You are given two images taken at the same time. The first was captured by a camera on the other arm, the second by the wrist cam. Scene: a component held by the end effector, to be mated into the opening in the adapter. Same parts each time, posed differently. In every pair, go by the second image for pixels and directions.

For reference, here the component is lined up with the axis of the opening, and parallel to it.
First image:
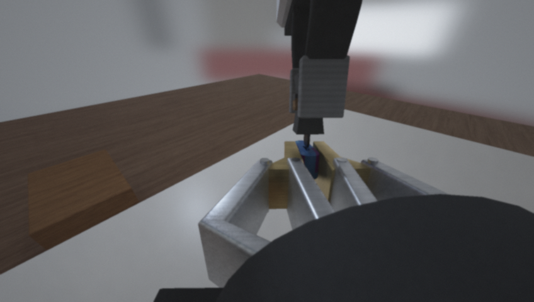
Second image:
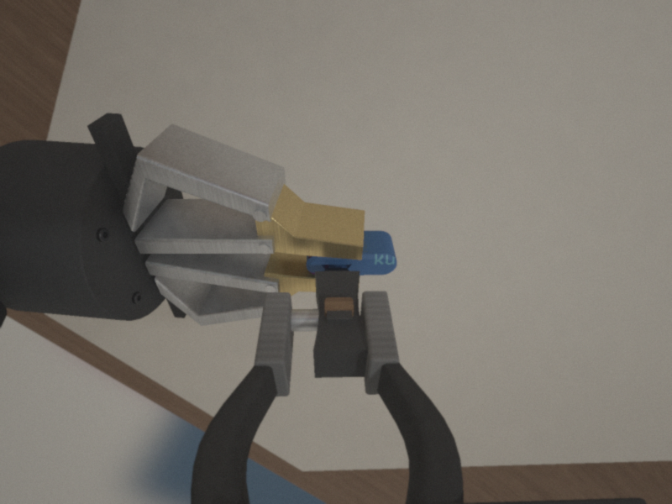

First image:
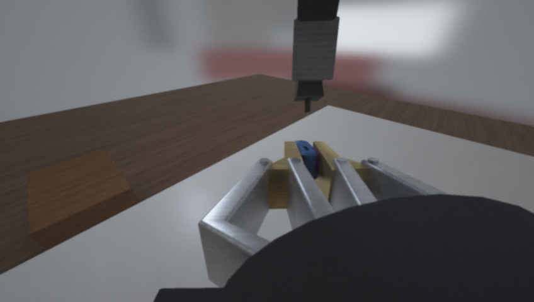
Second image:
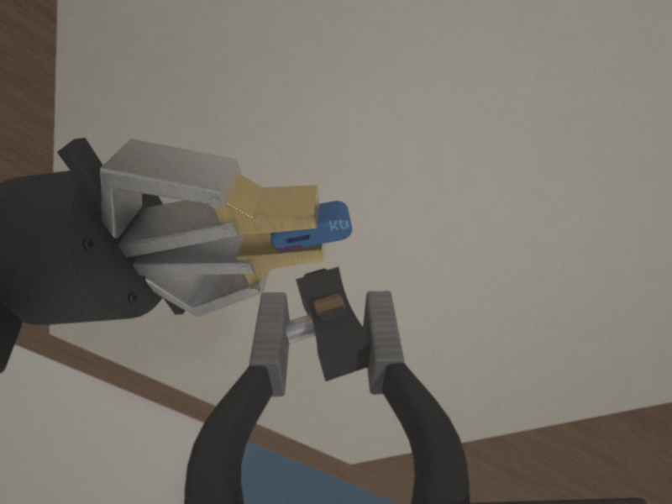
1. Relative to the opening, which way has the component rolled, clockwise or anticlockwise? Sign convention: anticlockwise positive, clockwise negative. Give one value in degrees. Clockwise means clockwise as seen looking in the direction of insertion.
-2
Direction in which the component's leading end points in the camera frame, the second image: [-0.28, -0.61, 0.74]
